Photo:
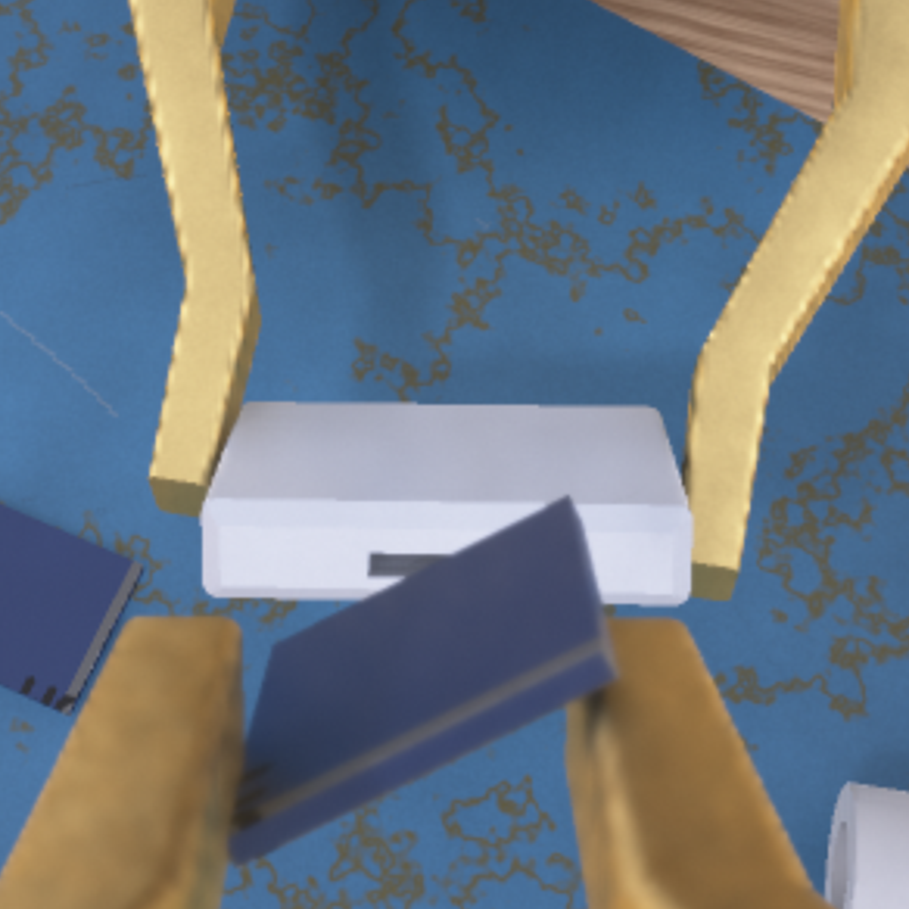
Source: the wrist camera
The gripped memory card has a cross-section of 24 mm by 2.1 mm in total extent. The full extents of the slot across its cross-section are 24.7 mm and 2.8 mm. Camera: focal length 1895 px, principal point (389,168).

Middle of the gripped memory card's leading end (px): (426,582)
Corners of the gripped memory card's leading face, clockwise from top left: (273,643), (568,494), (581,519), (286,668)
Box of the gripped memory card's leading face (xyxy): [273, 494, 581, 668]
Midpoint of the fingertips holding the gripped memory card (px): (405,701)
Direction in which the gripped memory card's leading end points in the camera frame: [0.04, -0.09, 1.00]
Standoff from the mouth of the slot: 70.1 mm
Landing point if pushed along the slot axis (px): (441,319)
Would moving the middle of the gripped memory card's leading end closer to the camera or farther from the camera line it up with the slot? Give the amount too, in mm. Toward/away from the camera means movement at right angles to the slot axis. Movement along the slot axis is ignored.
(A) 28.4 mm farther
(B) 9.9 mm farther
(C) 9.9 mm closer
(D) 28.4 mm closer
A
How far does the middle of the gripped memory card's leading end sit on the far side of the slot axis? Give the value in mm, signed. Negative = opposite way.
-28.4
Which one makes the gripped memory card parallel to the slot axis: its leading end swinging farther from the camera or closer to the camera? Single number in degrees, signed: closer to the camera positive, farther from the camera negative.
6
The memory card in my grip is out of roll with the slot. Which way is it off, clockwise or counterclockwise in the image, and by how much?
Counterclockwise, by 28°.
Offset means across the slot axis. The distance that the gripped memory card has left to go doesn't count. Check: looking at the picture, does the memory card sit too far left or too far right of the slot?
Too far left
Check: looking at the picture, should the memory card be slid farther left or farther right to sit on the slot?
Farther right
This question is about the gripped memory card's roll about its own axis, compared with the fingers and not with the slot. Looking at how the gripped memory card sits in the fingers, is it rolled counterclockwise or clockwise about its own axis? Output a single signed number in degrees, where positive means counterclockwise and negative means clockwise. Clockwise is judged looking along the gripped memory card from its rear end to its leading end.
28
